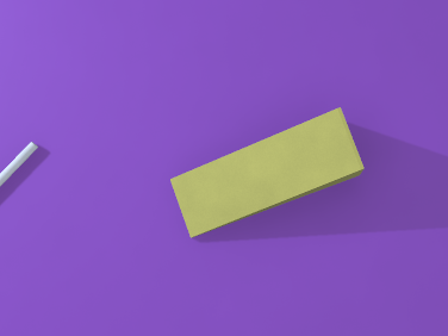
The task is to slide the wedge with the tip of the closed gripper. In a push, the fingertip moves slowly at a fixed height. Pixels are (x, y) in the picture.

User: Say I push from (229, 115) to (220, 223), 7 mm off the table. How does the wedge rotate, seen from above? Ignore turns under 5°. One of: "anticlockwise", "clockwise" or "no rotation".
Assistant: anticlockwise
